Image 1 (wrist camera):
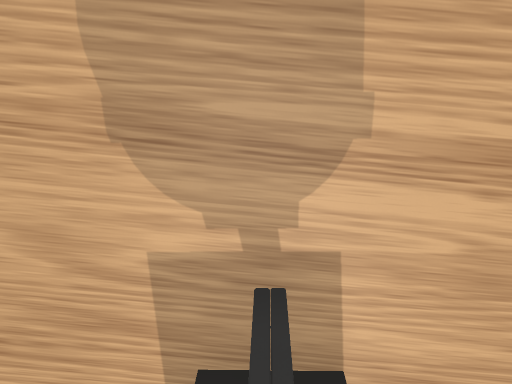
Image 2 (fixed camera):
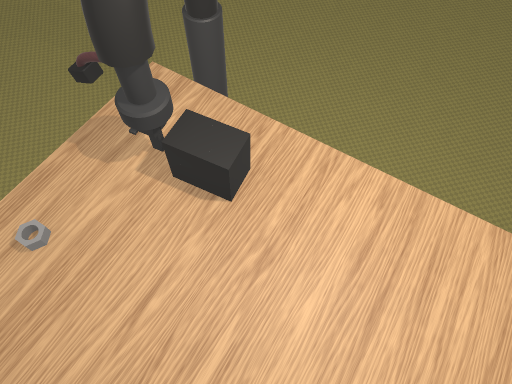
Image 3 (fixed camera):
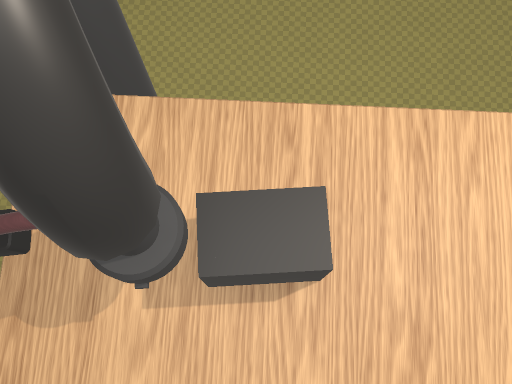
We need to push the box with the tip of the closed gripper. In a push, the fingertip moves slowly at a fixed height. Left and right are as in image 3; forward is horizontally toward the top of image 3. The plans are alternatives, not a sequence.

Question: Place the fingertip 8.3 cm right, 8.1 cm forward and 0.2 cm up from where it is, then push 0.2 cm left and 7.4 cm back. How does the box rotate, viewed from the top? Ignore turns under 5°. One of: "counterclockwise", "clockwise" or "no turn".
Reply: counterclockwise

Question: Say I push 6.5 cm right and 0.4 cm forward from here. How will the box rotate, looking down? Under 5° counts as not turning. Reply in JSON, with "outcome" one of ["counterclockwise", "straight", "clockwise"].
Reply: {"outcome": "straight"}

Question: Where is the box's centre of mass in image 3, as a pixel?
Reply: (262, 240)

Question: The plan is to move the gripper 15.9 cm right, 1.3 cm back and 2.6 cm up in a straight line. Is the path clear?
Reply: No.

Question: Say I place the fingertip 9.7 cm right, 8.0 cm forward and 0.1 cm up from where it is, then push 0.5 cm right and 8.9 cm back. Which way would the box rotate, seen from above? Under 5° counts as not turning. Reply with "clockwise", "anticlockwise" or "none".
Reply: none

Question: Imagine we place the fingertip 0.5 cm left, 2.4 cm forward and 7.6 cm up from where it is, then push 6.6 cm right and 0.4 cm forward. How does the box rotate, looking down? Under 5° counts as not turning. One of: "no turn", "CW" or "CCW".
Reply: CW

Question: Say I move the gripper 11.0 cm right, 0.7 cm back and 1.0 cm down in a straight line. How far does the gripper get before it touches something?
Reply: About 3.1 cm

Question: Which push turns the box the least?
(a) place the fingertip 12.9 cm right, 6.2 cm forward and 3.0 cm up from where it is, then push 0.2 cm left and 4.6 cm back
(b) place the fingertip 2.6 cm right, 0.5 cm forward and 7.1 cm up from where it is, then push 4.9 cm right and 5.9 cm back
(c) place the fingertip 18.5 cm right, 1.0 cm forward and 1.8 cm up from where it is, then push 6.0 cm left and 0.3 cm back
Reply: (c)

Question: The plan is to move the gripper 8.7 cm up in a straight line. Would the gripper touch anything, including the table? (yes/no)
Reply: no

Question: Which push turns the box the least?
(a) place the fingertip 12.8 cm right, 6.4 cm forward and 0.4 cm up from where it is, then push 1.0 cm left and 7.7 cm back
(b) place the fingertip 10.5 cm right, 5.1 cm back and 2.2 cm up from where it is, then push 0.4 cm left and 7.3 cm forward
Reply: (b)
